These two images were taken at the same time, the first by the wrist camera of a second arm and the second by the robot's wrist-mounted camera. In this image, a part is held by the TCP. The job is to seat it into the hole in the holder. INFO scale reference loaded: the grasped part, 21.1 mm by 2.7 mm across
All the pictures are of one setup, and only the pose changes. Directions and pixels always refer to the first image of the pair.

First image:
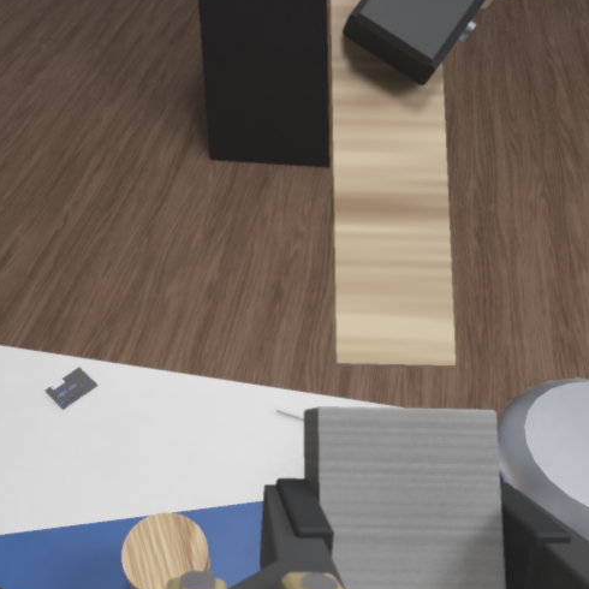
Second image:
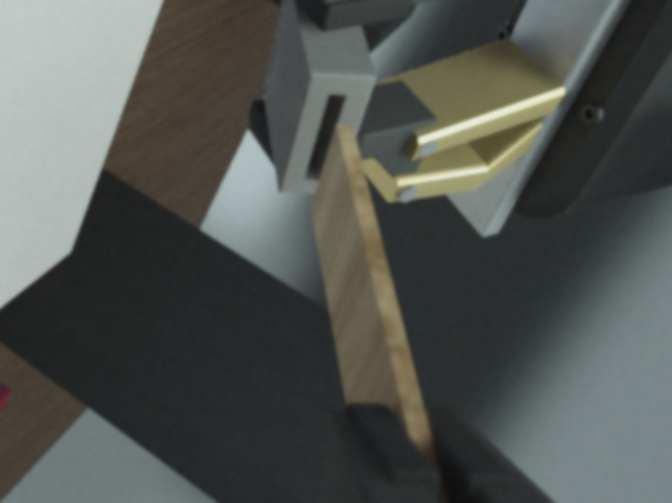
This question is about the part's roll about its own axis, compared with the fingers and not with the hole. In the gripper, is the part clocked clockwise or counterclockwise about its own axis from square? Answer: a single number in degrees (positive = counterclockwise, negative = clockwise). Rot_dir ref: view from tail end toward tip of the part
0

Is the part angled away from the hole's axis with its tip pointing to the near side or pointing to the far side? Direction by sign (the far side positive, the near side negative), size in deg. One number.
0

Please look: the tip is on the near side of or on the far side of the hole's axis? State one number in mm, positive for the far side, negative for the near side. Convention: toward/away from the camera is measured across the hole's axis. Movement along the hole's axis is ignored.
0.0

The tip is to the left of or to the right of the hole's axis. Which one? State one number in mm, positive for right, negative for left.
0.0
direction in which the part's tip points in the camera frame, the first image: [-0.02, 0.99, -0.14]
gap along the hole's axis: 7.7 mm

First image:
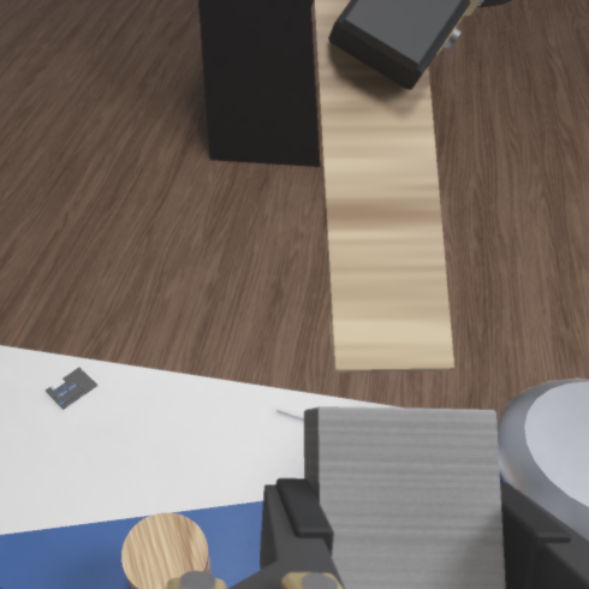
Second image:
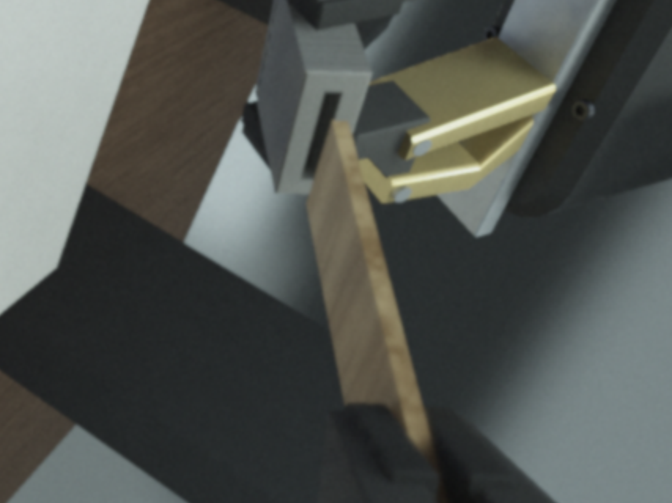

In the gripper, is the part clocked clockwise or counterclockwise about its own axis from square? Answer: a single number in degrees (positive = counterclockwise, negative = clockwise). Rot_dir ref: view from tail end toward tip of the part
0

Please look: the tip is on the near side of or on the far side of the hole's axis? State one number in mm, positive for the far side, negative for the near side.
+0.1

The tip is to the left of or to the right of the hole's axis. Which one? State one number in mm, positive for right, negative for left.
-0.2
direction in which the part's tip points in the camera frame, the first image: [0.02, 0.99, -0.15]
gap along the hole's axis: 6.9 mm
